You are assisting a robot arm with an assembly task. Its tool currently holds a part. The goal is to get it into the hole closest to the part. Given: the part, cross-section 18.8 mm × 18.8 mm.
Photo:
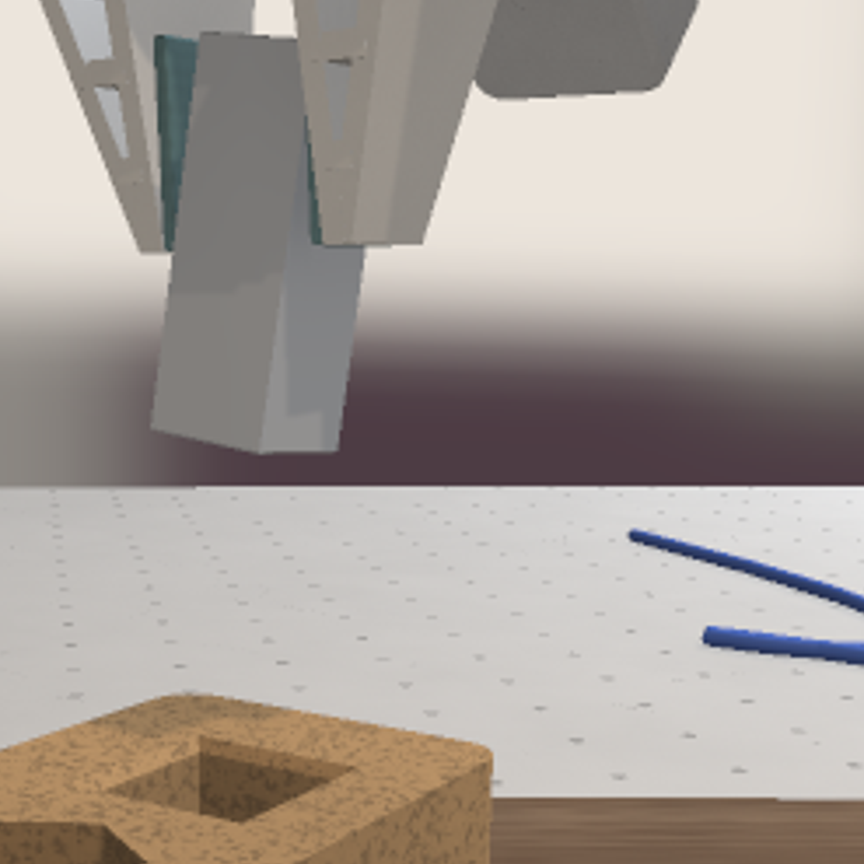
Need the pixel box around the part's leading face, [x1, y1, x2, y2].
[150, 429, 336, 454]
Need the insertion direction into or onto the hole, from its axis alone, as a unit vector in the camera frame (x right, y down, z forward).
[-0.03, 0.99, 0.16]
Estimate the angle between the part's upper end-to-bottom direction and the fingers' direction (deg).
10
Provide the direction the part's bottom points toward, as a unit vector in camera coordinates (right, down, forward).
[-0.15, 0.98, 0.16]
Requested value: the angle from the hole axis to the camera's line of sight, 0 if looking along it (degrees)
73
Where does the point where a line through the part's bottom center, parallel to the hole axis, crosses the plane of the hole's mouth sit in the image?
[241, 750]
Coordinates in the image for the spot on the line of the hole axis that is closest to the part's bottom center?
[219, 450]
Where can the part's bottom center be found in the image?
[245, 441]
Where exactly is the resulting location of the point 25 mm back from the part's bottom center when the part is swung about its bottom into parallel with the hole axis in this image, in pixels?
[247, 261]
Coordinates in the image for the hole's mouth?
[217, 775]
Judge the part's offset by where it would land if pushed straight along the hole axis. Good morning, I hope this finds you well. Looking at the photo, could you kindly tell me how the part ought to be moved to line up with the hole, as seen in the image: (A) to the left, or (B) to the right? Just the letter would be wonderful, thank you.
A
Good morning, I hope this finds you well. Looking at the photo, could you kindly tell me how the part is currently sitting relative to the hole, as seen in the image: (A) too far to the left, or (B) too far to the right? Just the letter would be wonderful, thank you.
B
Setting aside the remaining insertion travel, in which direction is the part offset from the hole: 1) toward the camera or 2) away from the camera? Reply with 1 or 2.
2
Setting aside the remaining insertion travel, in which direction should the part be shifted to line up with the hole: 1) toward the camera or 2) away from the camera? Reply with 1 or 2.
1
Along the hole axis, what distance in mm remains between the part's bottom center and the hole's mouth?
45 mm
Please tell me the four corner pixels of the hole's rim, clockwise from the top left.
[87, 783], [199, 740], [341, 768], [237, 816]
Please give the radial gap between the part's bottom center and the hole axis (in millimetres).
12
